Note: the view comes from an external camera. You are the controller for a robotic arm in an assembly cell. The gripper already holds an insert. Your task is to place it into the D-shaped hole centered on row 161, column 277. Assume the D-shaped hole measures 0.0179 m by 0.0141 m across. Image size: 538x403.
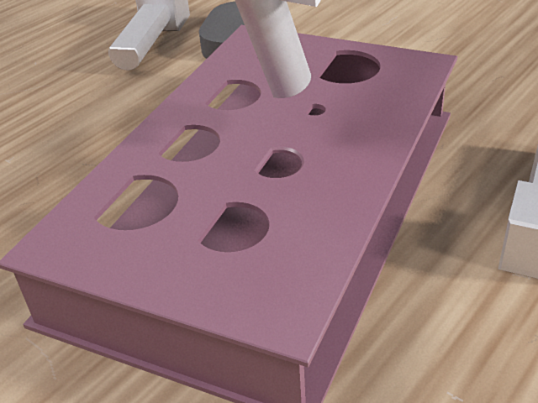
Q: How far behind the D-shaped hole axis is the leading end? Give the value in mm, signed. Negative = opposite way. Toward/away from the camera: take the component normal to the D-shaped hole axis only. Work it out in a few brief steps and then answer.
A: Leading end at (288, 82), D-shaped hole at (277, 161)
Gap along the axis ≈ 25.5 mm
Pushed straight in, it lands at (290, 141)
Its miss has a component of 20.0 px away from the viewer
Scale that way ≈ 1.55 px/mm
Offset = 20.0 / 1.55 = 12.9 mm
So: 12.9
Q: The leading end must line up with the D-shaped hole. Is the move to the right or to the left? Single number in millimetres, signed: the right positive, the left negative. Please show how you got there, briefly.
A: Leading end at (288, 82), D-shaped hole at (277, 161)
Gap along the axis ≈ 25.5 mm
Pushed straight in, it lands at (290, 141)
Its miss has a component of 14.6 px to the right
Scale that way ≈ 2.67 px/mm
Offset = 14.6 / 2.67 = 5.5 mm
So: -5.5
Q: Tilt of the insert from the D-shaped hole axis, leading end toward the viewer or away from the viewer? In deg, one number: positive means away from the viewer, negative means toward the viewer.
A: 10
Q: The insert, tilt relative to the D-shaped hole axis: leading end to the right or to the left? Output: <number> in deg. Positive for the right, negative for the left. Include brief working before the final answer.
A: Leading end at (288, 82)
30 mm back along its center line: (262, 14)
If it were straight, that would be at (284, 2)
The difference has a component of 21.9 px to the left
At about 3.04 px/mm, that's 21.9 / 3.04 = 7.2 mm
Its back end leans asin(7.2 / 30) = 14° that way, so its leading end points to the right
So: 14
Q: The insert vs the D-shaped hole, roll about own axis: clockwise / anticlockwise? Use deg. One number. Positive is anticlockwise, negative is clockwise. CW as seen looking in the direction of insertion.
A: 19
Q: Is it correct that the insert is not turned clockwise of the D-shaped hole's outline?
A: Yes
